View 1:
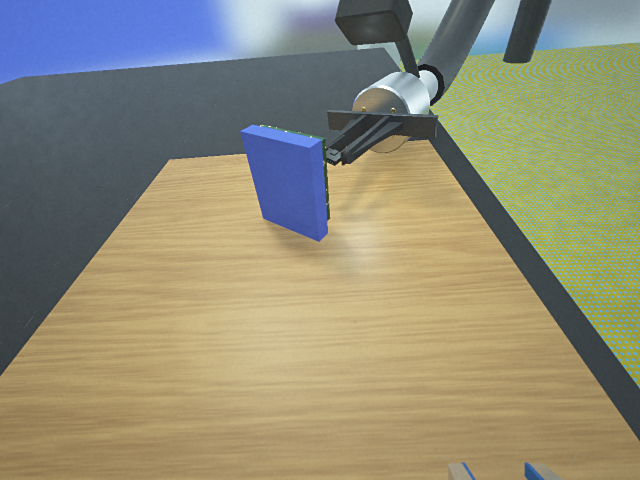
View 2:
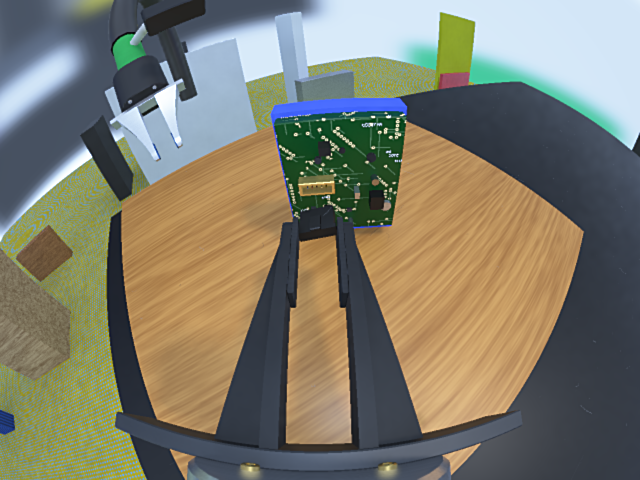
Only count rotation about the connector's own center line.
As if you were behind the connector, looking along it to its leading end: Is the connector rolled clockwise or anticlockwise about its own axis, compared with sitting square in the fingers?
Anticlockwise
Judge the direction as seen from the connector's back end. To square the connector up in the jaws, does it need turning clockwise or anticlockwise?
Clockwise
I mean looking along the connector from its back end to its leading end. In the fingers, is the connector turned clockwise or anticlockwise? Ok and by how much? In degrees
Anticlockwise, 16°
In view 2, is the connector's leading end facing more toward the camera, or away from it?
Away
